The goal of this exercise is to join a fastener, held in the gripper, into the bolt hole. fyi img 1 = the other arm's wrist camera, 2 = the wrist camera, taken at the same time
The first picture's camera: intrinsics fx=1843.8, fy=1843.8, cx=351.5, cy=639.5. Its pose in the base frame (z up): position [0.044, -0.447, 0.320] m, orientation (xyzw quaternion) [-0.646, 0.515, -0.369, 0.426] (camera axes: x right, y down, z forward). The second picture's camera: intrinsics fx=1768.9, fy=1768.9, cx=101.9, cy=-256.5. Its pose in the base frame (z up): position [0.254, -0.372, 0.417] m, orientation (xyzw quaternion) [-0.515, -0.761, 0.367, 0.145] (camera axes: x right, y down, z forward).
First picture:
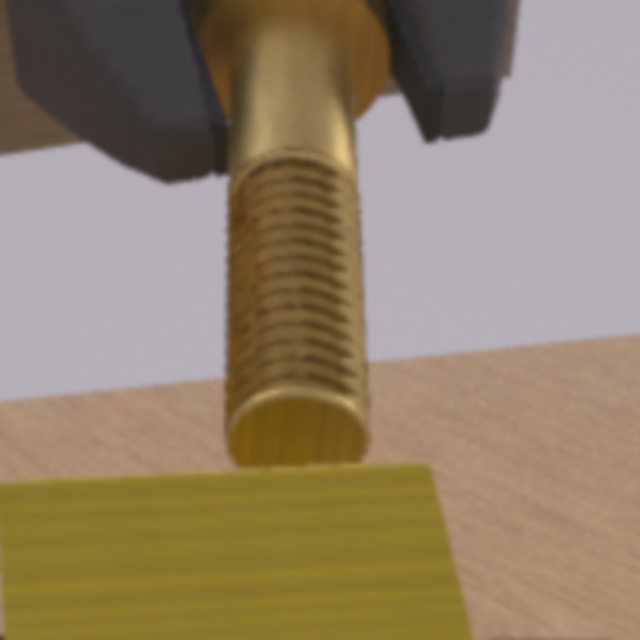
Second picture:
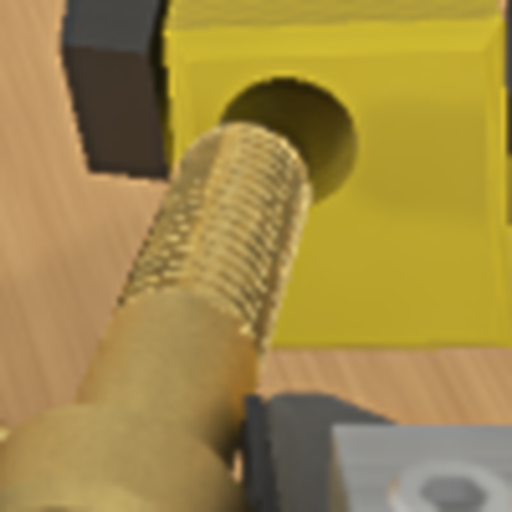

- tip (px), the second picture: (244, 183)
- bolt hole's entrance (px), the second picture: (286, 143)
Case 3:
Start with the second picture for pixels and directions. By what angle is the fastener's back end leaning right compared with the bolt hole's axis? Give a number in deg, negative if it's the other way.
-7
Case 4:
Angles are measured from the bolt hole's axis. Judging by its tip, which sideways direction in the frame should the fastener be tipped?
Left
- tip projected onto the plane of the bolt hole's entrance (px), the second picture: (247, 137)
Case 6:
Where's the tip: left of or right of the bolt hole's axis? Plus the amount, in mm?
left, 3.6 mm
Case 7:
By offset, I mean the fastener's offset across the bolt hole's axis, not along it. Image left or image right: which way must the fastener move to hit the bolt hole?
Image right
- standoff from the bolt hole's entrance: 9.2 mm
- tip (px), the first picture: (297, 444)
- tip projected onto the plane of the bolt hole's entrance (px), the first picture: (315, 534)
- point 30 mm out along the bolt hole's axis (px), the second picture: (282, 317)
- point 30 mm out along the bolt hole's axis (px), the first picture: (222, 272)
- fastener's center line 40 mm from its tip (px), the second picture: (144, 457)
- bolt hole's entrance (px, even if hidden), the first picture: (269, 542)
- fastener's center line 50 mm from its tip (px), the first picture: (291, 52)
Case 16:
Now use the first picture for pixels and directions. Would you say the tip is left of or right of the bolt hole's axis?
right
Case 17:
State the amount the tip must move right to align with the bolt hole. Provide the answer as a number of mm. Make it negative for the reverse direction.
-3.6
